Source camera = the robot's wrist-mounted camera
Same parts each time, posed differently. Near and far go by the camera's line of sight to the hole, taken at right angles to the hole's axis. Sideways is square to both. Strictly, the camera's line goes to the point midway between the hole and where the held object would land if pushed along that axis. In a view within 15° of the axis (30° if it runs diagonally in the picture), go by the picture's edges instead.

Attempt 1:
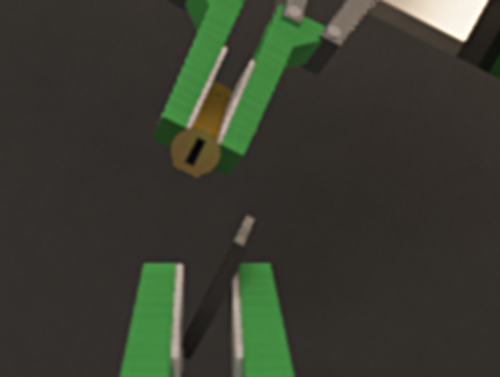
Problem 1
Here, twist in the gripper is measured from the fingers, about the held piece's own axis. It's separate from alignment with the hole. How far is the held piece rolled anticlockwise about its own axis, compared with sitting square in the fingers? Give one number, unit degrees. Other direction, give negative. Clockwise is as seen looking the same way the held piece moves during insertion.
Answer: -24
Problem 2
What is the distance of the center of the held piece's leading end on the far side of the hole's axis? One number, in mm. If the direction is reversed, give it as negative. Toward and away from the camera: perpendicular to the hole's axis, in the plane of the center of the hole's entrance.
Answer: 13.6
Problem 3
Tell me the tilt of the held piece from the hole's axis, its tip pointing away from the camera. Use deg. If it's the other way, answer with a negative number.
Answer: 2
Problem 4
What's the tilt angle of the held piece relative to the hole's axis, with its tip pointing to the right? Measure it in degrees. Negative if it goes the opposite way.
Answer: 7
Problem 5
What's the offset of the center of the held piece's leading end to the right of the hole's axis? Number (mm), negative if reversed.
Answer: 19.5
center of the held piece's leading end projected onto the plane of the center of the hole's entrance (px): (250, 206)

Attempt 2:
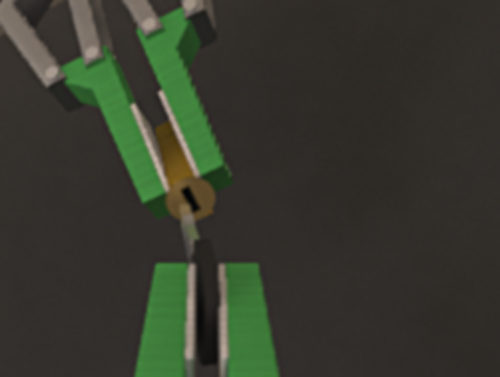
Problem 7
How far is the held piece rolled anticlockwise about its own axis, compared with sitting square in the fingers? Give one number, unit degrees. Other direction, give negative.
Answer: -2
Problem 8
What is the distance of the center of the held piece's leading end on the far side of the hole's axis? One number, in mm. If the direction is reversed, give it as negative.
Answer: -1.2
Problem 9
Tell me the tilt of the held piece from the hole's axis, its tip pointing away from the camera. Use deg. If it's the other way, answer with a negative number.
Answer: 0
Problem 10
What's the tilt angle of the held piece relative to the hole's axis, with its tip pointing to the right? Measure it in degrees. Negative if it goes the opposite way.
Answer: 1
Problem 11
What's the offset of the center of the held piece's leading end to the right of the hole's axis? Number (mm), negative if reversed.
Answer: -2.3
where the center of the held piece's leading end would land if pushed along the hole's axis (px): (182, 198)

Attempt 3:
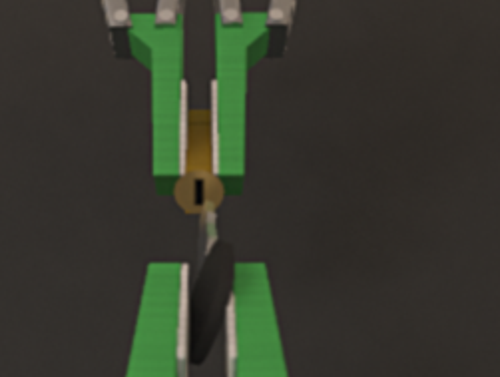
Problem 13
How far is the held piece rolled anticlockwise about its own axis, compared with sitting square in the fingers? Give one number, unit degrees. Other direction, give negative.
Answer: -19
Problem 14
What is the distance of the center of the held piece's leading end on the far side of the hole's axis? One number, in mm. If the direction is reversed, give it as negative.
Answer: 0.4
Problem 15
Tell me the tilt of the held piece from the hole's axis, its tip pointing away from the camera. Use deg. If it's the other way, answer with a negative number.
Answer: 0
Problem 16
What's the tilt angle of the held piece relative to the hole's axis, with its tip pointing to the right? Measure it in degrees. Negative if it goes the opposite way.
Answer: 0
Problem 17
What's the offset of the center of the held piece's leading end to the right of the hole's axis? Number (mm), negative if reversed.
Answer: 2.6
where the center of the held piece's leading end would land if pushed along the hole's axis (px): (208, 193)

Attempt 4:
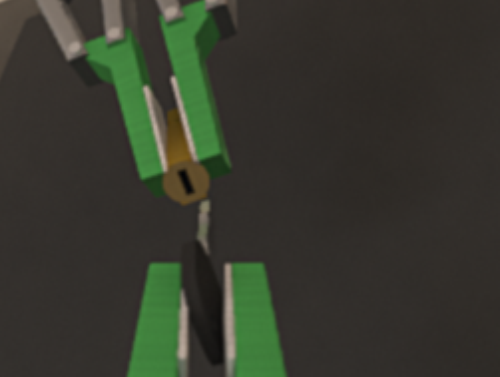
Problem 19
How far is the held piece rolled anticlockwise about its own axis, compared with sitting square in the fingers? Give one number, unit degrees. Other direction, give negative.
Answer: 18
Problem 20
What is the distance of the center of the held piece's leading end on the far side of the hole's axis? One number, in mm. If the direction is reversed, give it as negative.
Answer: -1.6
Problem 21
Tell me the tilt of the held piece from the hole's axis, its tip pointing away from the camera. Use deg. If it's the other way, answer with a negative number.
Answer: -1
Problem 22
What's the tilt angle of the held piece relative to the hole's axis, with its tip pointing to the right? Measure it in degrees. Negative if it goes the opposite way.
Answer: 2
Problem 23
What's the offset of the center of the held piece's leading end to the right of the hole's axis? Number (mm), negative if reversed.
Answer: 5.6
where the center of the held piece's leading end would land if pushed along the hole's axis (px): (203, 176)

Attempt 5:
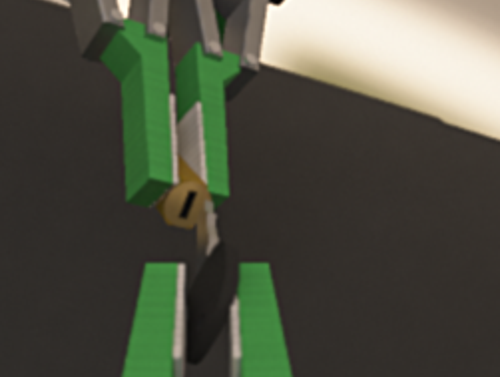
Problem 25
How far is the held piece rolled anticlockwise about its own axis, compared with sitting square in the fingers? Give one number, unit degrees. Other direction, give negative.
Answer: -25
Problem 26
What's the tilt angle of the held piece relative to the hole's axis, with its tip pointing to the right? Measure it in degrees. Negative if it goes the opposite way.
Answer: 19
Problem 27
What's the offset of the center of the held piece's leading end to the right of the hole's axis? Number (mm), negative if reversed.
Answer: 4.2
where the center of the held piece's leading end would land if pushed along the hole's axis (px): (200, 197)
